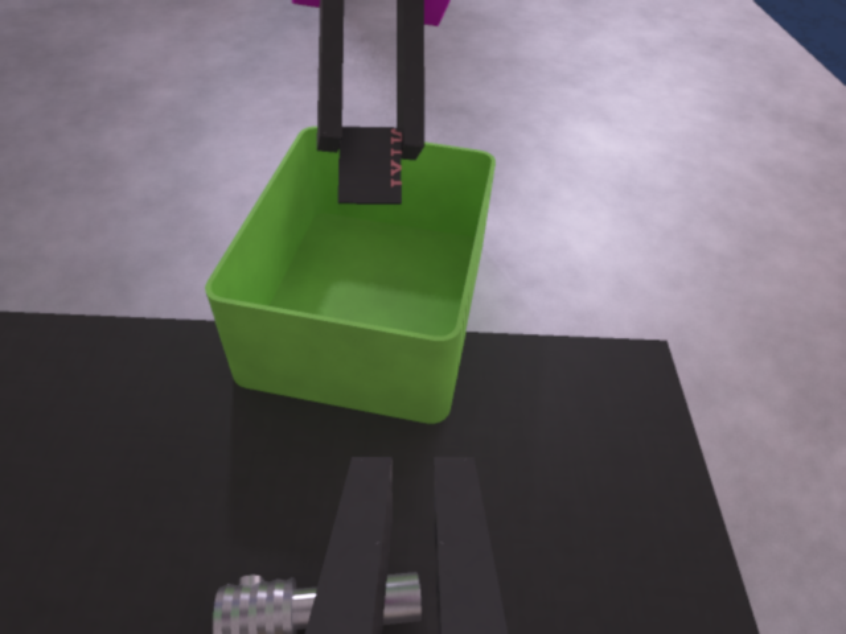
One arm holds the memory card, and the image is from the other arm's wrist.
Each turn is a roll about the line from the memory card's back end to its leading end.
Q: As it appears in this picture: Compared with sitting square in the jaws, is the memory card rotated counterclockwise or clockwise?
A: counterclockwise
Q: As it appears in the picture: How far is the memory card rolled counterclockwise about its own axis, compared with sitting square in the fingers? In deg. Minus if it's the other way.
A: 12
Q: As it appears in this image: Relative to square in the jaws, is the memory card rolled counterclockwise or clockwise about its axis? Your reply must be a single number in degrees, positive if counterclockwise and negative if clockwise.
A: 12
